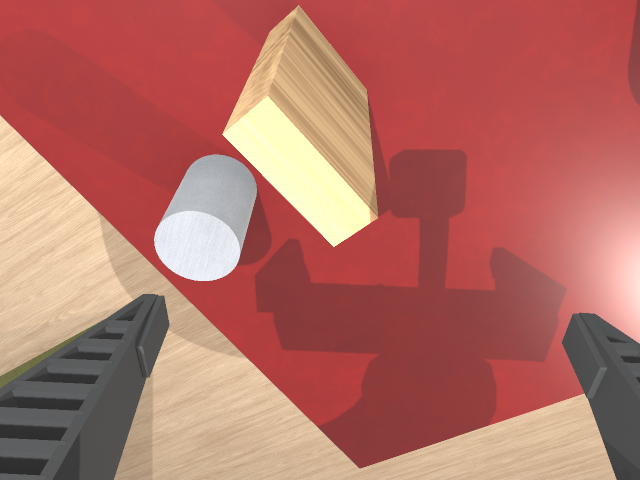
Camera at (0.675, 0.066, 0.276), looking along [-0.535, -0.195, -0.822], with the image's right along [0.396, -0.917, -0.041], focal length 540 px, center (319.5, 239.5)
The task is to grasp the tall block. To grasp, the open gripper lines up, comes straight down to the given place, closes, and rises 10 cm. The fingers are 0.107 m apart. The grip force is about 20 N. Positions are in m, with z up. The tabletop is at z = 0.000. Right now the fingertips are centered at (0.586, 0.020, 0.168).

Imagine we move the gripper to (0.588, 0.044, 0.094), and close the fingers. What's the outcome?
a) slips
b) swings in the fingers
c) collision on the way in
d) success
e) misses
d

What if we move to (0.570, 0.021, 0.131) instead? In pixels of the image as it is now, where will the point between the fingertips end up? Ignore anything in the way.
(337, 274)

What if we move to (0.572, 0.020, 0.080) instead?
(344, 195)
